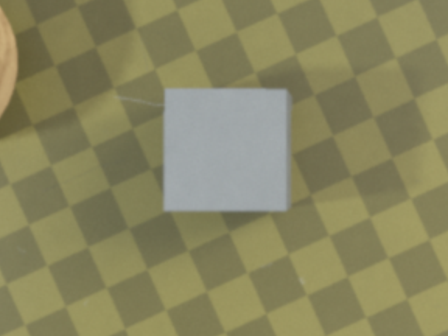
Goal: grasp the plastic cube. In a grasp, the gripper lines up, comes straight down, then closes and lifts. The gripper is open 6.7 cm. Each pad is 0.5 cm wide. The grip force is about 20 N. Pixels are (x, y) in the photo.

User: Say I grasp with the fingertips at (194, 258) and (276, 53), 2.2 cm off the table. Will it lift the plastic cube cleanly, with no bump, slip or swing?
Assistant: Yes.
